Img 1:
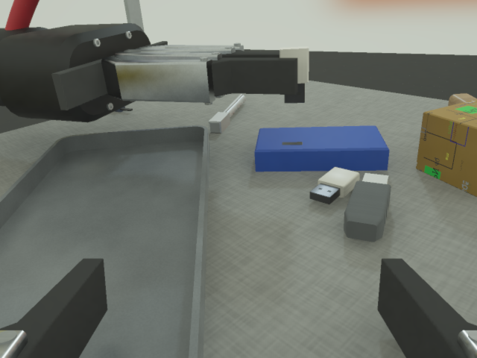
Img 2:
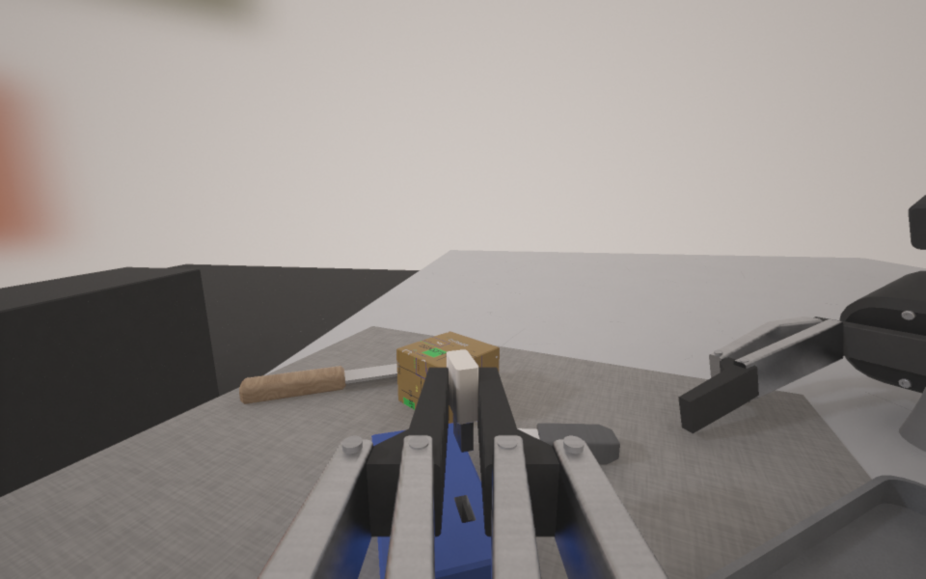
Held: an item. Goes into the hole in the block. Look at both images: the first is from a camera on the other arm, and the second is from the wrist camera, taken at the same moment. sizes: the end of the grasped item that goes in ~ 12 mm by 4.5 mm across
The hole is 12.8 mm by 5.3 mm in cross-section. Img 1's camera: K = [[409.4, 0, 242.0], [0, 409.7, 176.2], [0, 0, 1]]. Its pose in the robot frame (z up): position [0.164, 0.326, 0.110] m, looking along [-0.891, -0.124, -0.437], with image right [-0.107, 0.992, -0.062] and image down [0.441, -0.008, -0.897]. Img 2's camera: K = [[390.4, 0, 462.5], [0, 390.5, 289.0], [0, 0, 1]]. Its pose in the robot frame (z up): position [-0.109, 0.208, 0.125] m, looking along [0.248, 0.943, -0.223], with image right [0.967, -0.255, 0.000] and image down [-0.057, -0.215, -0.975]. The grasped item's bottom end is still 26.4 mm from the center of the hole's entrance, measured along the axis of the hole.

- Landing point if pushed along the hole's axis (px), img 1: (294, 143)
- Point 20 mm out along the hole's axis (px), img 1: (291, 112)
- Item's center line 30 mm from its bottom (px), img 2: (461, 363)
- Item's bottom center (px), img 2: (463, 441)
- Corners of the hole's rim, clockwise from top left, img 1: (282, 142), (302, 141), (302, 144), (281, 145)
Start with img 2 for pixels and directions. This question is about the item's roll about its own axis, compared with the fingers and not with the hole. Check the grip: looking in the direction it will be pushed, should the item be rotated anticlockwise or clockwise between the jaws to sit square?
It should be rotated clockwise between the jaws.
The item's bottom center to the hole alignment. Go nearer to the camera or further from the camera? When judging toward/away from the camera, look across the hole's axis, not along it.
Nearer
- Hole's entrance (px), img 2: (464, 508)
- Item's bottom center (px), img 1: (294, 102)
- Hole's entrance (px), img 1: (292, 143)
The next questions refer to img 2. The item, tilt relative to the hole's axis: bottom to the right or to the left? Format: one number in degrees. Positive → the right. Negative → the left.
1
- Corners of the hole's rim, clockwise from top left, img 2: (453, 497), (466, 494), (476, 520), (462, 523)
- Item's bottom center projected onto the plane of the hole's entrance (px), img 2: (463, 505)
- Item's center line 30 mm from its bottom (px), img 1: (294, 50)
